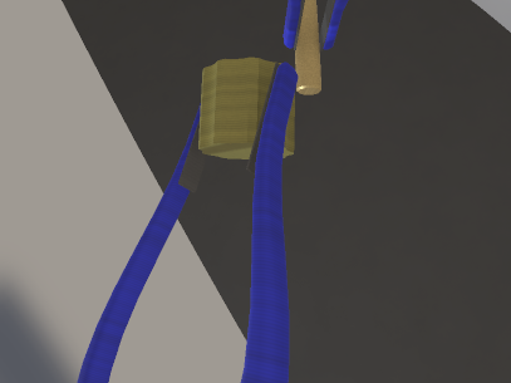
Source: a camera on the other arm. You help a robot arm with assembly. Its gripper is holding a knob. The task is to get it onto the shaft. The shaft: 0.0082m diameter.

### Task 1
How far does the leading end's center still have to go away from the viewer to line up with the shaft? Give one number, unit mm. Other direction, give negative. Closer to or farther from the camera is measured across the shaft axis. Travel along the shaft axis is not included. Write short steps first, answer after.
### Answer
Leading end at (248, 73), shaft at (309, 91)
Gap along the axis ≈ 1.2 mm
Pushed straight on, it lands at (248, 69)
Its miss has a component of 22.4 px toward the viewer
Scale that way ≈ 1.16 px/mm
Offset = 22.4 / 1.16 = 19.3 mm
=> 19.3
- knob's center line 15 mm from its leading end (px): (247, 125)
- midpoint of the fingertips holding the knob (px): (248, 82)
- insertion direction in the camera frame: [0.01, -1.00, 0.06]
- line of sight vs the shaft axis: 71 deg
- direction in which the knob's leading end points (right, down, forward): [0.04, -1.00, 0.03]
